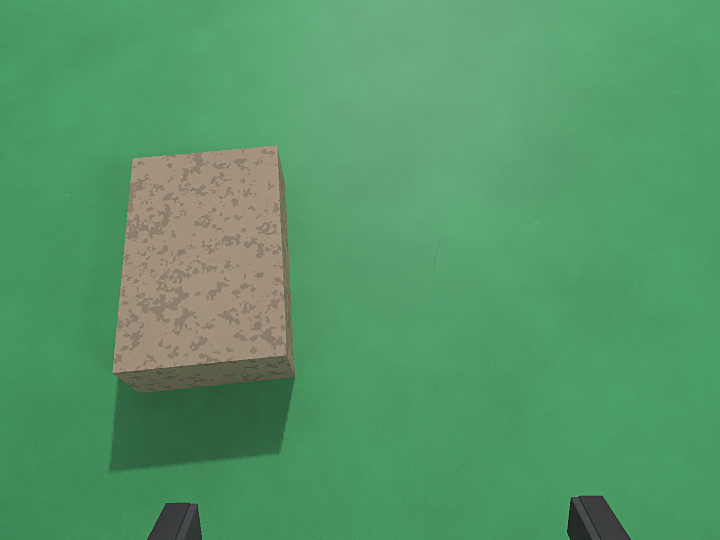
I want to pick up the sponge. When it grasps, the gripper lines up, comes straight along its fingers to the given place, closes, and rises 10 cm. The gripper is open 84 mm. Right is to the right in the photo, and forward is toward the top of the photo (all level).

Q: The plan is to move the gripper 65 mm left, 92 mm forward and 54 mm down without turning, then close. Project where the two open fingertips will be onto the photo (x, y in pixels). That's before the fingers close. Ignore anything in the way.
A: (97, 271) and (316, 267)

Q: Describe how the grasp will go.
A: It's held firmly, and lifts cleanly.
